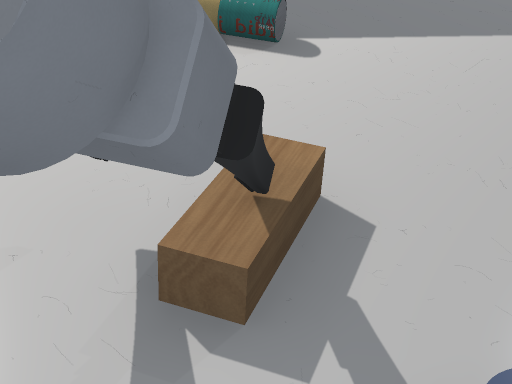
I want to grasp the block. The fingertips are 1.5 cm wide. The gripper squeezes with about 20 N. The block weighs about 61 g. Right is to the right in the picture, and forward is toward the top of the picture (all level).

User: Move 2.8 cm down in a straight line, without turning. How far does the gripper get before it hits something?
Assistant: About 0.1 cm
